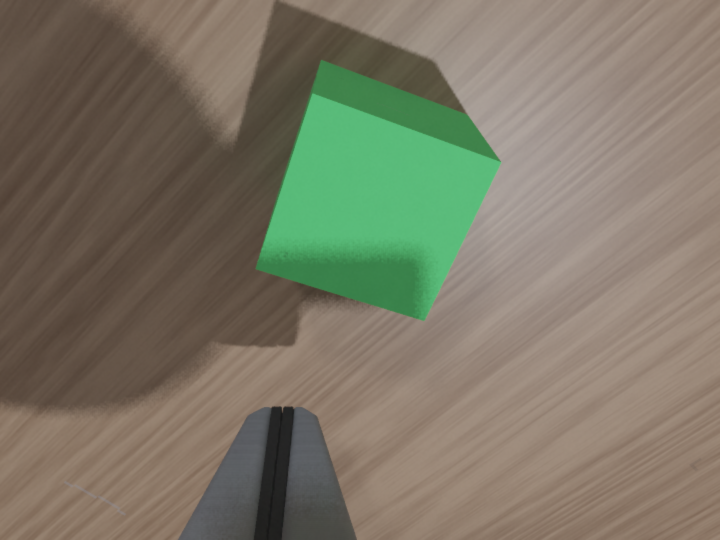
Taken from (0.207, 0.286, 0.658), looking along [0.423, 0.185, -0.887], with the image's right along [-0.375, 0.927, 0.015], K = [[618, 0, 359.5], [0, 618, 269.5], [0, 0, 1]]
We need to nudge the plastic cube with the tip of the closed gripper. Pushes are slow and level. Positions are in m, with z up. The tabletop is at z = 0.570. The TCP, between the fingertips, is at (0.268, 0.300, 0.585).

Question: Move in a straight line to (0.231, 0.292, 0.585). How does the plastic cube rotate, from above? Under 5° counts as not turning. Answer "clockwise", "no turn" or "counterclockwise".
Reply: clockwise

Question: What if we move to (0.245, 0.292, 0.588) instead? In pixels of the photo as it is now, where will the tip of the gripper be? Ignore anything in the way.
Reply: (277, 278)

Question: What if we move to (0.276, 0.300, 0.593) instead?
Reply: (262, 486)
